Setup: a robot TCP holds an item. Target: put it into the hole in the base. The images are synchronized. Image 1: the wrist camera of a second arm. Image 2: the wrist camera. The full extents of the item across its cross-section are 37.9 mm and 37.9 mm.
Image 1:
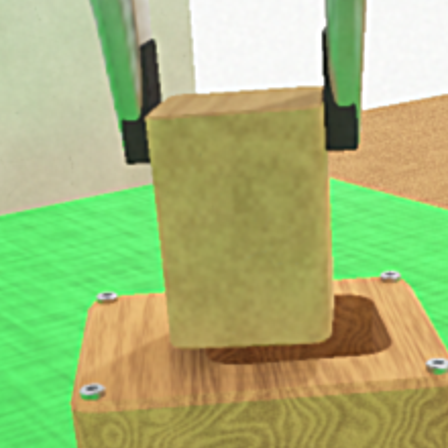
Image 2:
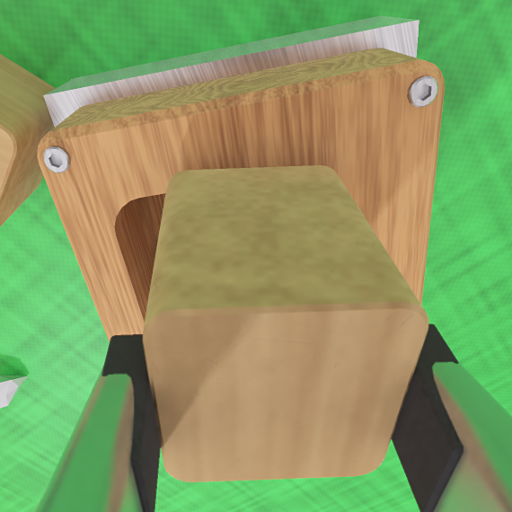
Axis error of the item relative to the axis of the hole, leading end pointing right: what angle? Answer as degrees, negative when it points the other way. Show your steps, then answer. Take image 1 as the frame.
Leading end at [255, 322]
50 mm back along its center line: [239, 106]
If it were straight, that would be at [243, 107]
The difference has a component of 4.2 px left
At about 4.47 px/mm, that's 4.2 / 4.47 = 0.9 mm
Its back end leans asin(0.9 / 50) = 1° that way, so its leading end points right
Answer: 1
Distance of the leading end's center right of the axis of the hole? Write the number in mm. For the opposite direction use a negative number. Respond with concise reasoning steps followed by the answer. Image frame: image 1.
Leading end at [255, 322], hole at [293, 327]
Gap along the axis ≈ 5.0 mm
Pushed straight in, it lands at [256, 341]
Its miss has a component of 37.7 px left
Scale that way ≈ 3.98 px/mm
Offset = 37.7 / 3.98 = 9.5 mm
Answer: -9.5
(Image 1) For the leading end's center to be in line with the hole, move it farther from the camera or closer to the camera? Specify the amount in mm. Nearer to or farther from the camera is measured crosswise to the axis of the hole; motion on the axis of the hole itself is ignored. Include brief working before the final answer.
Image 1: leading end at [255, 322], hole at [293, 327]
Image 2: leading end at [251, 245], hole at [216, 272]
Let g be the gap along the axis, d the offset away from image 1's camera, and s the offset to the right in image 1
s ≈ -9.4 mm
In image 1 it looks 1.5 mm out along the axis: 0.94 g + 0.34 d + 0.01 s = 1.5
In image 2 it looks -6.3 mm out along the axis: 0.49 g + 0.87 d + 0.1 s = -6.3
Solving: g = 4.9 mm, d = -8.9 mm
Answer: Farther, 8.9 mm
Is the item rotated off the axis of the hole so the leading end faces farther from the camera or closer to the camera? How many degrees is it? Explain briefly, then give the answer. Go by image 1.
If it were straight, the item would be seen about 70° from end-on
It's seen about 73° from end-on
Its back end leans 73 - 70 = 3° farther from the camera, so its leading end points closer to the camera
Answer: Closer, 3°
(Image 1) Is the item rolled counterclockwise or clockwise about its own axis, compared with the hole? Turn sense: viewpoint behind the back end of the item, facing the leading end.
Clockwise
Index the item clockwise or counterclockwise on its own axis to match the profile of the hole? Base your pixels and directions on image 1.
Counterclockwise
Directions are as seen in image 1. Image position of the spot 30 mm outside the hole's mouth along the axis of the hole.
[289, 207]
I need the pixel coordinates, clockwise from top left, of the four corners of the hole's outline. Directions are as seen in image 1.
[202, 304], [369, 292], [398, 353], [206, 367]
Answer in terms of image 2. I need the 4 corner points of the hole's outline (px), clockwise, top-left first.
[105, 203], [297, 170], [308, 329], [153, 350]
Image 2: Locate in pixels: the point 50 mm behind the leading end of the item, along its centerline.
[278, 403]
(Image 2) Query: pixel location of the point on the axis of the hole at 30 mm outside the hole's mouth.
[216, 342]
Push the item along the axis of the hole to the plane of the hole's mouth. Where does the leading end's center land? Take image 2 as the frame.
[250, 237]
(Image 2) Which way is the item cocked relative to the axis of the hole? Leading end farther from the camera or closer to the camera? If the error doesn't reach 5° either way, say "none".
none
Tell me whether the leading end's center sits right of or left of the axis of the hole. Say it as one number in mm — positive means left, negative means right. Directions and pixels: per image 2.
-9.1
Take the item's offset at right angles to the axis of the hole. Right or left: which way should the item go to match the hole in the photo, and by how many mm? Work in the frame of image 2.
Left, 9.1 mm
